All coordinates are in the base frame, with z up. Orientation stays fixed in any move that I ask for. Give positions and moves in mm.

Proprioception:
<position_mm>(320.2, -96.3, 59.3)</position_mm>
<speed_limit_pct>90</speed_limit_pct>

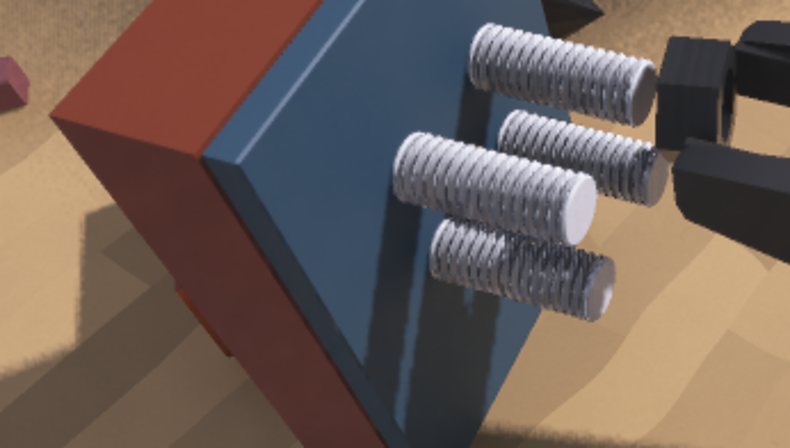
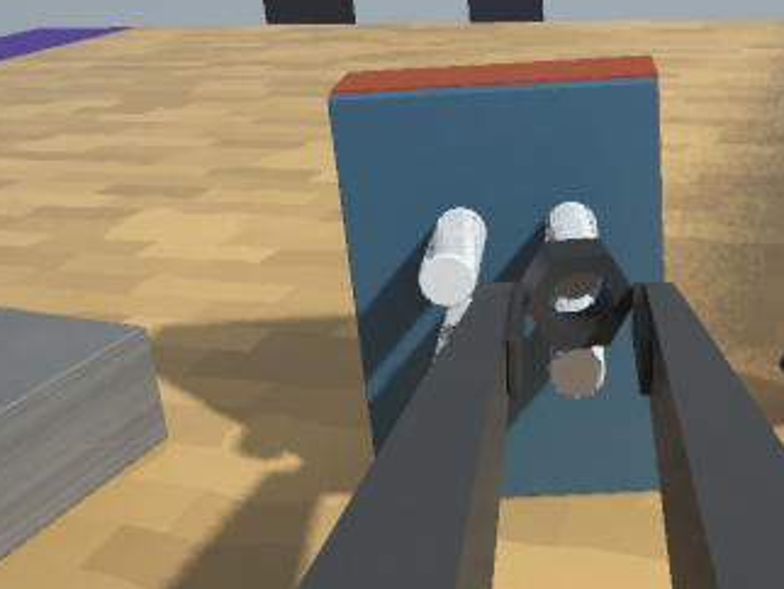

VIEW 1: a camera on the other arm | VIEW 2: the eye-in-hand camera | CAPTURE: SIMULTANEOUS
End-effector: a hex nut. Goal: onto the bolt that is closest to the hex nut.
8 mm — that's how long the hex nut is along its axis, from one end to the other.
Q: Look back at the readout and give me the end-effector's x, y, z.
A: (320.2, -96.3, 59.3)
